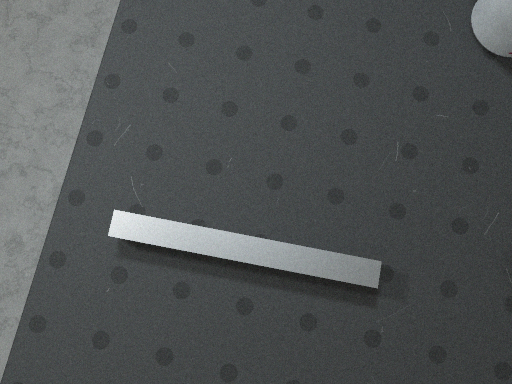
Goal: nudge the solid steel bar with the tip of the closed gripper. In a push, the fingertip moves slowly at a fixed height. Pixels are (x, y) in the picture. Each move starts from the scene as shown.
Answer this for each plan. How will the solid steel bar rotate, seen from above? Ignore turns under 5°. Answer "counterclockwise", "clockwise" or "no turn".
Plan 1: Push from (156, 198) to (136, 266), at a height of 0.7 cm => counterclockwise
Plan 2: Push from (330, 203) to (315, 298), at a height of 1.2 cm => clockwise
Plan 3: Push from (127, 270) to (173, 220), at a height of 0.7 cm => clockwise
